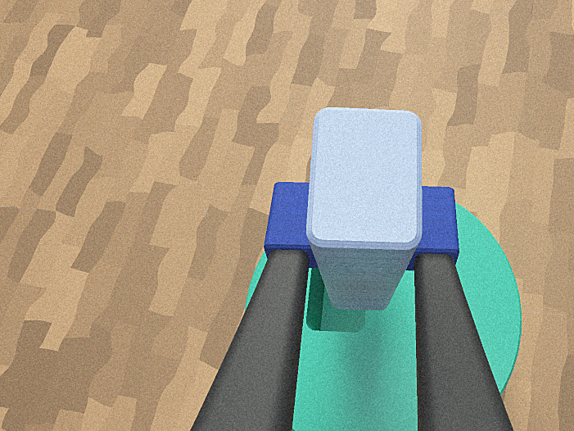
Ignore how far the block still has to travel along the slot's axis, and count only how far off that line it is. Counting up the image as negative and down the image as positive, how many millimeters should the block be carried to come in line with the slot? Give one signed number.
+4 mm
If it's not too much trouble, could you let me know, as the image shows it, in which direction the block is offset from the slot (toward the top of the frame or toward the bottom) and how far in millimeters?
Toward the top of the frame, 4 mm
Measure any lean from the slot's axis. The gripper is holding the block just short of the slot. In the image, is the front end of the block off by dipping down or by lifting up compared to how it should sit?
up
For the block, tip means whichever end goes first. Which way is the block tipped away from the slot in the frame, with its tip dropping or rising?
rising
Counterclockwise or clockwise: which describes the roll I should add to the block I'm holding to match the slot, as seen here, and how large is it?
Clockwise, 2°.
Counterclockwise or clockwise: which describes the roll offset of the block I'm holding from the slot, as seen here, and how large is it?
Counterclockwise, 2°.
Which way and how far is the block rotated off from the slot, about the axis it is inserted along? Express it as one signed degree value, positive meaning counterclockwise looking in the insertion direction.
+2°
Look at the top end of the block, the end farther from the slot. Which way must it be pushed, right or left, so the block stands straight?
Left
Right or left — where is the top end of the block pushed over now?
It is pushed over to the right.
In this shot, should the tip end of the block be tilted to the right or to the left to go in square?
It should be tilted to the right.
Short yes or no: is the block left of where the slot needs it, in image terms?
No
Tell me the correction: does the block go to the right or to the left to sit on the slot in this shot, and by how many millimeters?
To the left, 8 millimeters
